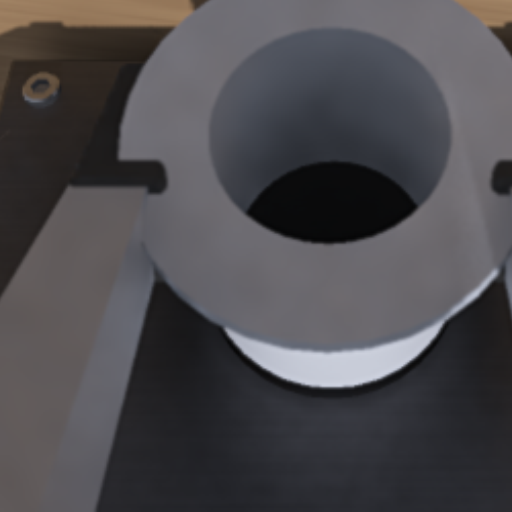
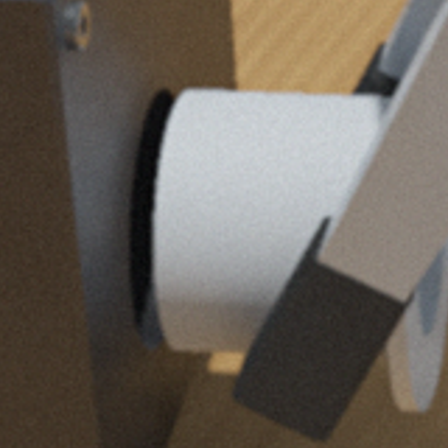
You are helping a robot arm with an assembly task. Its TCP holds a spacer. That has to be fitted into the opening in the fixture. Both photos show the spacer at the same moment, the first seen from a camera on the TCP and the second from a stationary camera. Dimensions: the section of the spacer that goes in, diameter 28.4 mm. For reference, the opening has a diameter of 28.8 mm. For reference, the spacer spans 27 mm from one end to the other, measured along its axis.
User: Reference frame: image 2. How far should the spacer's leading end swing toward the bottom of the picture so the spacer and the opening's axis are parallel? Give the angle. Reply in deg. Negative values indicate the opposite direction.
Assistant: 0

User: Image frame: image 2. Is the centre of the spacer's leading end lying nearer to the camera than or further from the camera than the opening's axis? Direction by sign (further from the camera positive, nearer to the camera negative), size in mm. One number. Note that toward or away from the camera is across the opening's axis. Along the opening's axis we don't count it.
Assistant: 0
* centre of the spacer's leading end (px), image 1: (333, 251)
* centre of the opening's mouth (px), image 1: (333, 262)
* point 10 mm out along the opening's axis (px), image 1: (332, 223)
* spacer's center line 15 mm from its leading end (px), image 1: (331, 188)
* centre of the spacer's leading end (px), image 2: (184, 220)
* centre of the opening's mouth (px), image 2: (159, 218)
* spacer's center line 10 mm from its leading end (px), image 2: (274, 224)
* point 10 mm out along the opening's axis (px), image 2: (248, 223)
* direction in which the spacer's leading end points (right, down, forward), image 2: [-0.96, -0.05, 0.27]
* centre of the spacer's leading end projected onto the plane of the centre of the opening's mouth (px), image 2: (159, 219)
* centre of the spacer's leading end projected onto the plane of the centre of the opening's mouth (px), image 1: (333, 262)
